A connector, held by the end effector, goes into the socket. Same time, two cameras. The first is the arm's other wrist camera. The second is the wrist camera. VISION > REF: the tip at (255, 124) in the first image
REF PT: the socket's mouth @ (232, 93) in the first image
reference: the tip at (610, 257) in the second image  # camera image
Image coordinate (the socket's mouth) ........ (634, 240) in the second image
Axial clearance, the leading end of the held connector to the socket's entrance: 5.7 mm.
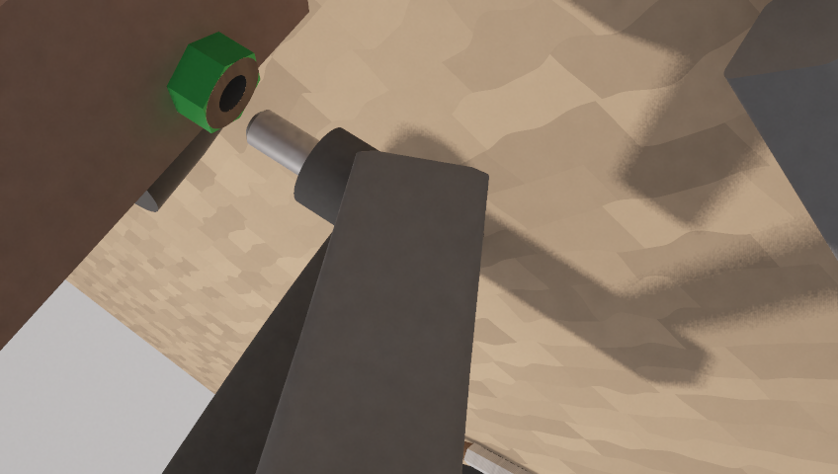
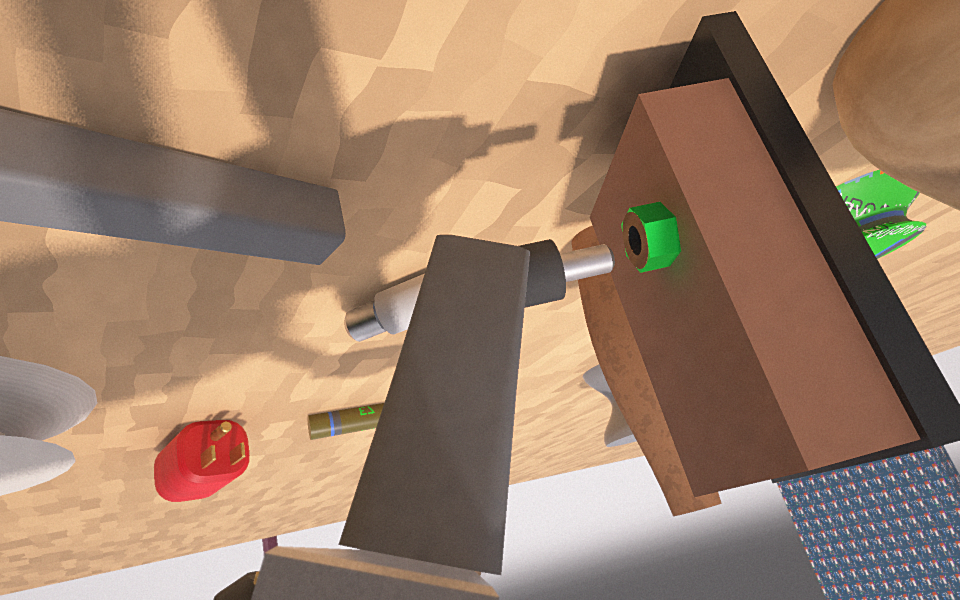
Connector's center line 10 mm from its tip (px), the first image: (314, 161)
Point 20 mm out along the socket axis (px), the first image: (350, 166)
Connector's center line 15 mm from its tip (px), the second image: (535, 273)
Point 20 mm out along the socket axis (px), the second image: (535, 261)
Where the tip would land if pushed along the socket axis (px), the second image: (638, 251)
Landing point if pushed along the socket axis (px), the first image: (222, 103)
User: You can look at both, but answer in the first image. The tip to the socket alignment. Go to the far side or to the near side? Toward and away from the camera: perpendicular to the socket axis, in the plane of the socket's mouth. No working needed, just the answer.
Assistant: Far side
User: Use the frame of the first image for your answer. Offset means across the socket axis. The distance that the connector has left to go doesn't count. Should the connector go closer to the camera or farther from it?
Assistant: Farther
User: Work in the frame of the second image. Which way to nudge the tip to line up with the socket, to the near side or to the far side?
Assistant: Far side
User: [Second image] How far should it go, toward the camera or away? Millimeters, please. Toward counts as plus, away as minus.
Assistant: -0.6 mm
